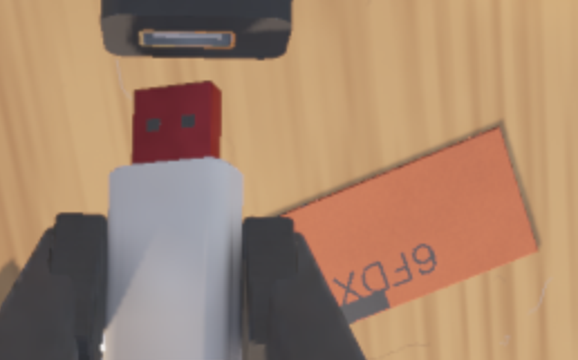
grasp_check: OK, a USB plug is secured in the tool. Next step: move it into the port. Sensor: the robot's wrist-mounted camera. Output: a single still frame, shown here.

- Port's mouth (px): x=187, y=39
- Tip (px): x=177, y=89
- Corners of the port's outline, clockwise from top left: x=142, y=31, x=232, y=33, x=230, y=46, x=143, y=44
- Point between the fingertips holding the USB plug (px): x=174, y=249
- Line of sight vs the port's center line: 68°
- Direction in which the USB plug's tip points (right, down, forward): [0.02, -0.99, 0.16]
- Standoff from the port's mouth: 6.0 mm
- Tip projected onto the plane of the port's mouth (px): x=178, y=49
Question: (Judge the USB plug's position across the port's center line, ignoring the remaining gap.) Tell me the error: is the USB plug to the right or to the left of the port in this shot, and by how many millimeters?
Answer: To the left, 1.2 millimeters
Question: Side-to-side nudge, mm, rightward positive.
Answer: 1.2 mm
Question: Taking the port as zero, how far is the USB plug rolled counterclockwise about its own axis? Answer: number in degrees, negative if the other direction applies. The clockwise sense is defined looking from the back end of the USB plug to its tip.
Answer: 22
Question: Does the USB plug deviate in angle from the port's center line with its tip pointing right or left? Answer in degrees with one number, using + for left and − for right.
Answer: 0
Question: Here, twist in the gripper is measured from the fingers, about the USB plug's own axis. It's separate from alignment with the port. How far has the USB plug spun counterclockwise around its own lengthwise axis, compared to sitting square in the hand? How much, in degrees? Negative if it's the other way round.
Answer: 22
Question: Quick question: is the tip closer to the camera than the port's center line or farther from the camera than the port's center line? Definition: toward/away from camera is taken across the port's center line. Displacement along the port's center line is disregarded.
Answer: Farther
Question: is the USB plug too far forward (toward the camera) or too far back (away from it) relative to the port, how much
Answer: too far back, 4.0 mm
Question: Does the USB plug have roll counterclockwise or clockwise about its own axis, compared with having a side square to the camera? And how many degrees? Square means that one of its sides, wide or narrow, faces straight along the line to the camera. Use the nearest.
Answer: Counterclockwise, 22°
